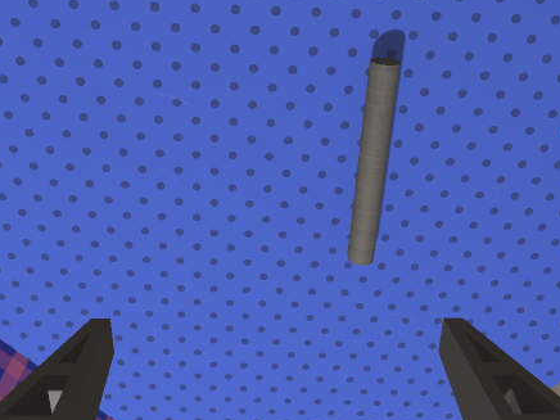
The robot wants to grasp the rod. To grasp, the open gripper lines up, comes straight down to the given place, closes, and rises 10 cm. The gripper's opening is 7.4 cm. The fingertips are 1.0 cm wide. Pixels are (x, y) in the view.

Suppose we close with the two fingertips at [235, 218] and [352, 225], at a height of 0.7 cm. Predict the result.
A finger hits the rod on the way in.
